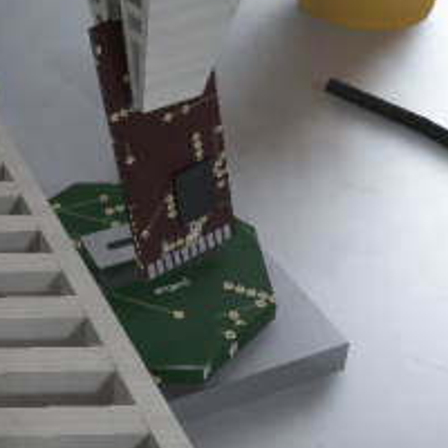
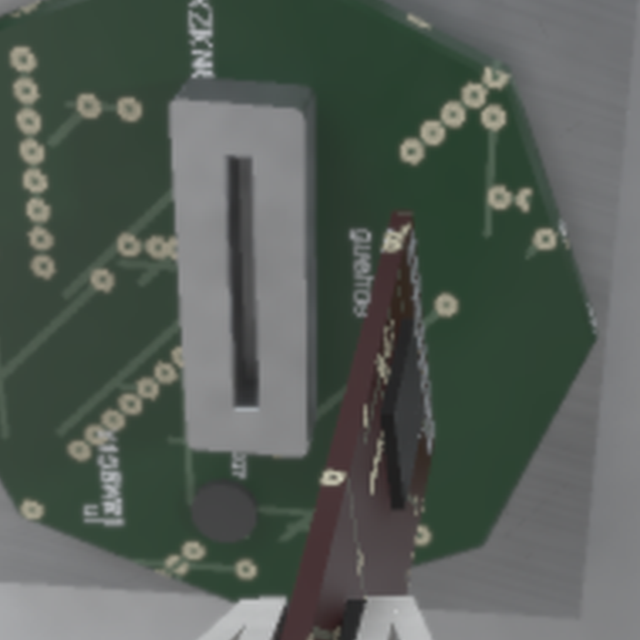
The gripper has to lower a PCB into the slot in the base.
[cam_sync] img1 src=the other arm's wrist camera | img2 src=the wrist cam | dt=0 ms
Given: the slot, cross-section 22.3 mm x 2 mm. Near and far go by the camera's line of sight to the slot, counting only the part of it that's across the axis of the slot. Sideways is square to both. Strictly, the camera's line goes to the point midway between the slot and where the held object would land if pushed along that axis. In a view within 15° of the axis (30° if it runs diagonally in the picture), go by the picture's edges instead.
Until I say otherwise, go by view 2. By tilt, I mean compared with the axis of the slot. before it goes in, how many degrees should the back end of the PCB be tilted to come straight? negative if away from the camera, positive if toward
+10°
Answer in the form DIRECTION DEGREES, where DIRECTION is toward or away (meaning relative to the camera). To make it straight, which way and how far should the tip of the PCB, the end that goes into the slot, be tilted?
away 10
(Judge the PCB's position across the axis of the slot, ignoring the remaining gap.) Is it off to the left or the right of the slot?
right
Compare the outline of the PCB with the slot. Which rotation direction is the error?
Counterclockwise
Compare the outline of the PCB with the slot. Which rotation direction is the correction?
Clockwise
